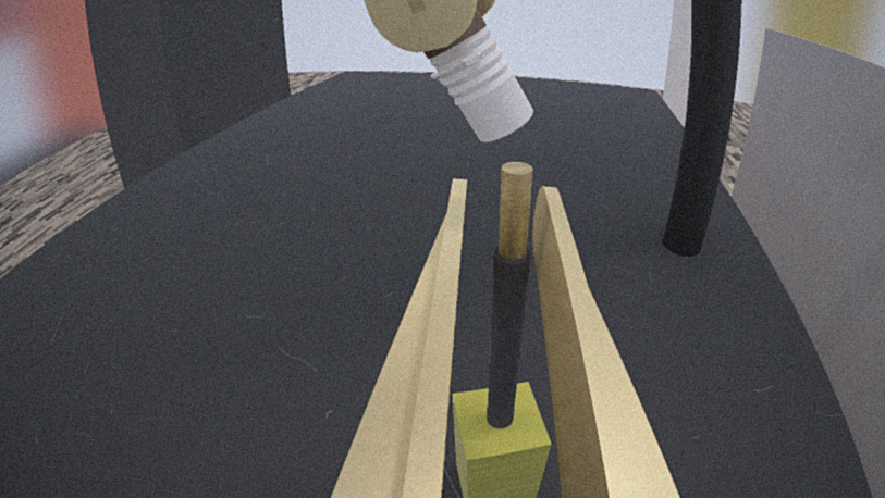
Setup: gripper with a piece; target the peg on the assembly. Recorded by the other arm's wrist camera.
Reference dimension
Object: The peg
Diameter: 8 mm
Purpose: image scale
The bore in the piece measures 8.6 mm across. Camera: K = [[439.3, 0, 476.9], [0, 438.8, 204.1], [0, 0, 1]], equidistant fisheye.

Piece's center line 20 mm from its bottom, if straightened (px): x=509, y=41
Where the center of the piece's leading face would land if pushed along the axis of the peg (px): x=504, y=174
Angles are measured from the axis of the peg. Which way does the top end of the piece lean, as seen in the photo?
Left
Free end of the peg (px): x=517, y=168
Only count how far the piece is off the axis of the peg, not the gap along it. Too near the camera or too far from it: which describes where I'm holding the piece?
Too near the camera.
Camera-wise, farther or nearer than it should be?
Nearer
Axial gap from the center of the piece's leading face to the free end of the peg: 12.9 mm
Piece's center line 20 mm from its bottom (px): x=463, y=52
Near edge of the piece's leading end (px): x=506, y=136
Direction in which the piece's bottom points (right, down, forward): [0.50, 0.77, 0.41]
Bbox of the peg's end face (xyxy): [501, 162, 532, 174]
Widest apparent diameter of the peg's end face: 31 px
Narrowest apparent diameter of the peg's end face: 12 px
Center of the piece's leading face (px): x=506, y=125
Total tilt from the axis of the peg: 30.4°
